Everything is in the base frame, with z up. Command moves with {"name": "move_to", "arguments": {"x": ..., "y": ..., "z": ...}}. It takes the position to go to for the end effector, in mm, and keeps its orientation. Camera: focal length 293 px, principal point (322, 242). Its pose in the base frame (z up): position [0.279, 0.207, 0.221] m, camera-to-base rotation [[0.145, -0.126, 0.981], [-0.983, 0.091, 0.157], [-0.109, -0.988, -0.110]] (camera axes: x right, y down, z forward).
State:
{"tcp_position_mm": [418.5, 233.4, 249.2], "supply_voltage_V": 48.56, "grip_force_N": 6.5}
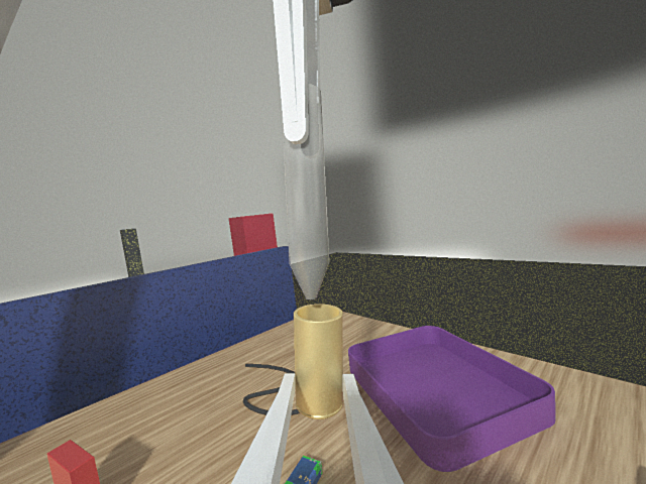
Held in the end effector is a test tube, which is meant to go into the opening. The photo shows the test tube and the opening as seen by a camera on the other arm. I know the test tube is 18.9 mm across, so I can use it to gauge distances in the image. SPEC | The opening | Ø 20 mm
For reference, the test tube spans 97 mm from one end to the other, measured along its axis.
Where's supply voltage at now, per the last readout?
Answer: 48.56 V

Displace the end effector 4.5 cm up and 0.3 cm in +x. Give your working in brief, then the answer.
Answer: Now at [418.5, 233.4, 249.2]
Move by [3.0, 0.0, 45.0]
x: 418.5 + 3.0 = 421.5
y: 233.4 + 0.0 = 233.4
z: 249.2 + 45.0 = 294.2
Answer: {"name": "move_to", "arguments": {"x": 421.5, "y": 233.4, "z": 294.2}}
